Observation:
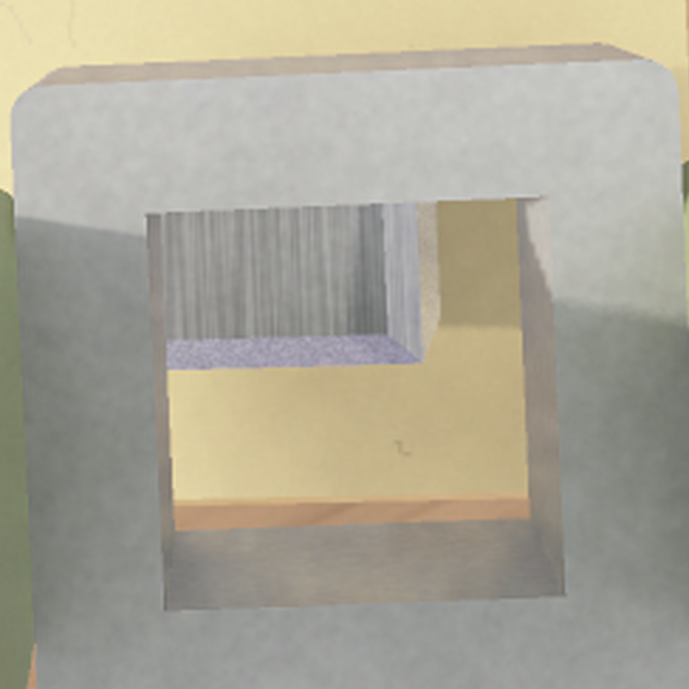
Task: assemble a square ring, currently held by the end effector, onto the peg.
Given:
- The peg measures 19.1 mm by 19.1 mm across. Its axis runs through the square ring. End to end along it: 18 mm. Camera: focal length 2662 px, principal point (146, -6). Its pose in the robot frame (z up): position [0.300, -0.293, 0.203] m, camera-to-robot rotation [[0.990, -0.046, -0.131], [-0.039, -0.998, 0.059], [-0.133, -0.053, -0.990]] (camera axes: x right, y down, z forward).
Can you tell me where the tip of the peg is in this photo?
(260, 215)
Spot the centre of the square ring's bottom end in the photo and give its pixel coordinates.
(343, 348)
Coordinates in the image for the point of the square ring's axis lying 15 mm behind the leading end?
(353, 395)
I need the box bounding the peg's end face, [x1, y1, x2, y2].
[135, 88, 388, 341]
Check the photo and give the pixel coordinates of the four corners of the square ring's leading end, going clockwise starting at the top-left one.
(36, 67), (627, 41), (652, 629), (64, 650)
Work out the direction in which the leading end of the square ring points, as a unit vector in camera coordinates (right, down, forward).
[0.04, -0.03, 1.00]
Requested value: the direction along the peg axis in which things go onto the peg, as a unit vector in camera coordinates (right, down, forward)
[0.13, 0.05, 0.99]
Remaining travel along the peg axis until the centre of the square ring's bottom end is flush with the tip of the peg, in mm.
Hard to tell from nearly end-on: about 1 to 18 mm. A side view would settle it.
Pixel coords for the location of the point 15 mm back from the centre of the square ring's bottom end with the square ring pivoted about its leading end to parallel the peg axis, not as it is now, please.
(326, 370)
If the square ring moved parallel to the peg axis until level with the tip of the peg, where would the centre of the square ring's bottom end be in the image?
(354, 334)
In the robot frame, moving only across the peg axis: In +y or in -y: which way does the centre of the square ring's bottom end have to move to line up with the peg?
+y
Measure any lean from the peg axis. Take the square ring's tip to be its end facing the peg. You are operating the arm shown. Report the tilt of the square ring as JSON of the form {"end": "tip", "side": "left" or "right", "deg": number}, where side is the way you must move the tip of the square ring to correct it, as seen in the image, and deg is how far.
{"end": "tip", "side": "right", "deg": 5}
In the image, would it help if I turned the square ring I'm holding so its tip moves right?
Yes
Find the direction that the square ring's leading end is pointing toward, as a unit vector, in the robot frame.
[-0.09, 0.09, -0.99]
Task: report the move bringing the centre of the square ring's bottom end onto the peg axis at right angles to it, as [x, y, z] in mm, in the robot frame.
[-5.4, 7.5, 0.0]
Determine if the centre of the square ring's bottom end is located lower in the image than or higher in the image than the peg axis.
lower
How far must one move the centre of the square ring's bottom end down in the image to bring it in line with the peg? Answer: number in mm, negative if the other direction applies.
-7
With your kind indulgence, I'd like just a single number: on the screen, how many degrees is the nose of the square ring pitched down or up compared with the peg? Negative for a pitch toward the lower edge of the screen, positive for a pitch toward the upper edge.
+5°
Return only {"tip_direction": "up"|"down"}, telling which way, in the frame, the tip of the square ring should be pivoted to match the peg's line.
{"tip_direction": "down"}
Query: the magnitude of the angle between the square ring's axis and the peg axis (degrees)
7°
